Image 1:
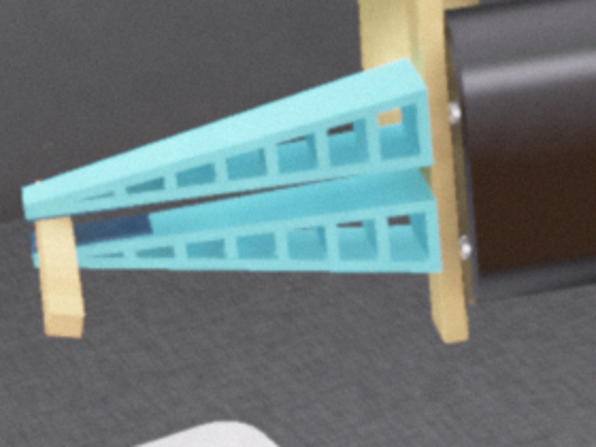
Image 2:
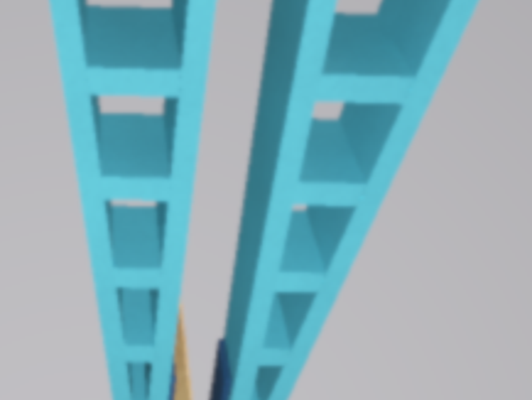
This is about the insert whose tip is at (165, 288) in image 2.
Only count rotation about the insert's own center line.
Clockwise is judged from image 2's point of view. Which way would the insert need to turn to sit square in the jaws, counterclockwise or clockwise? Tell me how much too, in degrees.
15.4° clockwise
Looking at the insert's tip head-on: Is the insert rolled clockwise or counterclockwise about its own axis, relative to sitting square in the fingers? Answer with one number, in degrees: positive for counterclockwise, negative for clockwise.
-15.4
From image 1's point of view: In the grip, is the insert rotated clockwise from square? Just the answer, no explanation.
yes
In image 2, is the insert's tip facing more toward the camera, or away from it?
away
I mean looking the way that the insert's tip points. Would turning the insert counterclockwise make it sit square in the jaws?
no
